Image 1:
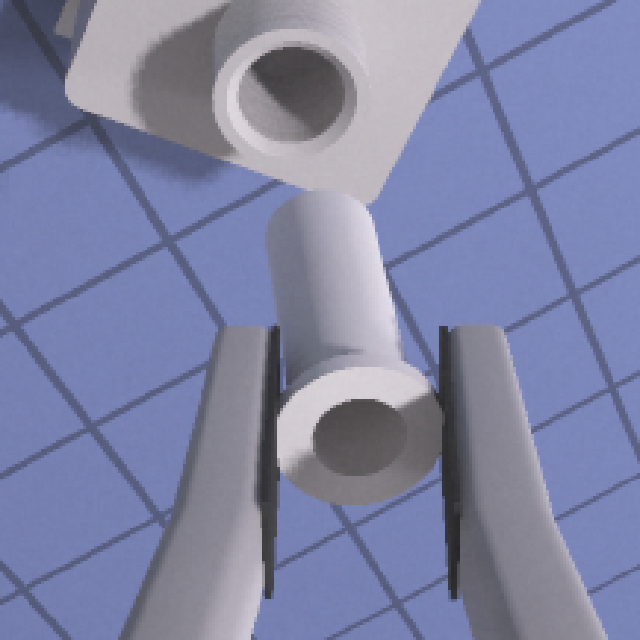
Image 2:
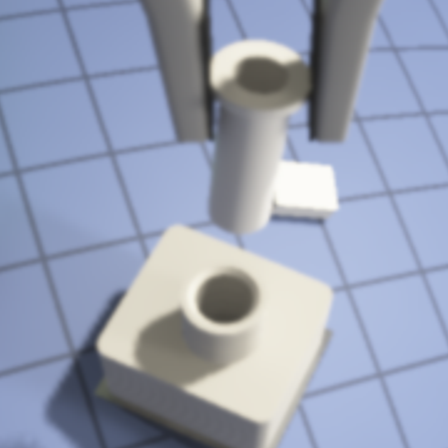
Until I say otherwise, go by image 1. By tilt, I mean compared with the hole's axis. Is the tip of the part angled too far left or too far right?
Too far left
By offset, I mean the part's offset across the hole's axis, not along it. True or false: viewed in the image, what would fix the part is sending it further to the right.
False
